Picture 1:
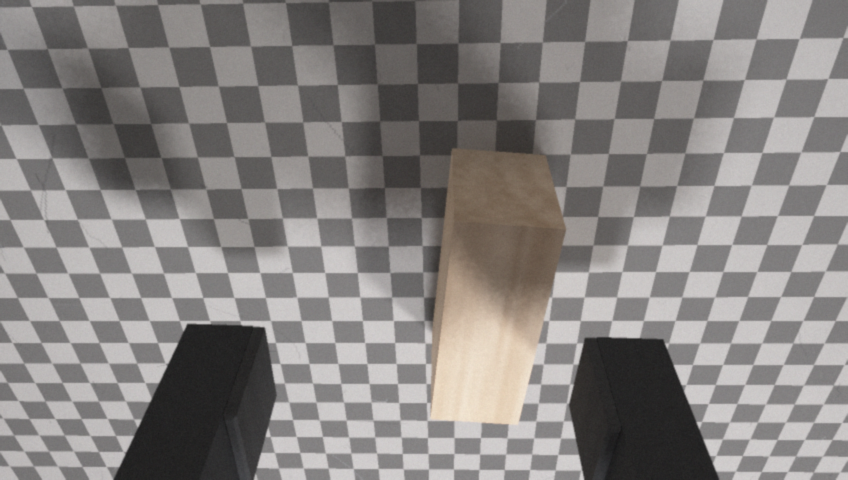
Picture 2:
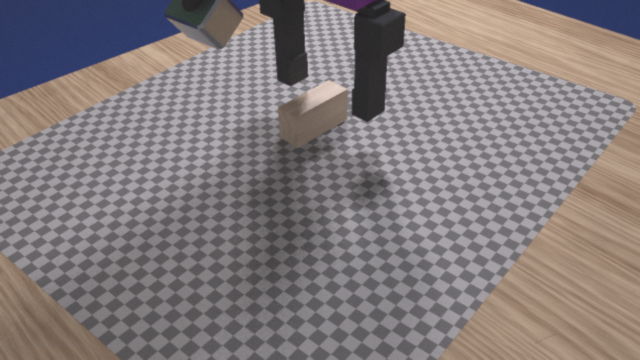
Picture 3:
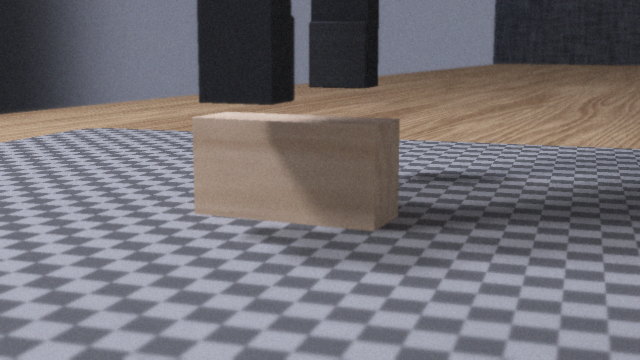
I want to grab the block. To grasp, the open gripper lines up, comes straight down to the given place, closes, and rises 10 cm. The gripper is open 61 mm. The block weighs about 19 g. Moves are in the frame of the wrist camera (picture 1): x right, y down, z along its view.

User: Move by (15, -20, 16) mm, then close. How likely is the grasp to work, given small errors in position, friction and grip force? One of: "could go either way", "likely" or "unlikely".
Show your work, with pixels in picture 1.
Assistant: Open fingertips: (354, 257) and (623, 266)
Their height above the table: 9 mm
Way in: clear.
The fingers overlap it by 19 mm from their tips.
Width at the pads: 20 mm
Once gripped, the pads press on it head-on.
Weight: about 19 g
Center of mass: (486, 291), 4 mm horizontally from the middle of where it's gripped
The pads can hold that.
Answer: likely

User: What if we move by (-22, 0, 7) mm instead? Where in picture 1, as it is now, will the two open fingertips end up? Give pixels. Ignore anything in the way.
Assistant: (174, 354) and (461, 364)

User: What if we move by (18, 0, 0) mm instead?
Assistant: (359, 361) and (663, 371)

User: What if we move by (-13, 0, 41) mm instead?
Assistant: (261, 332) and (491, 339)

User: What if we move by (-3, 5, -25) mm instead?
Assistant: (212, 421) and (592, 434)

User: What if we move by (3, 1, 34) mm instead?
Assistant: (316, 338) and (556, 346)
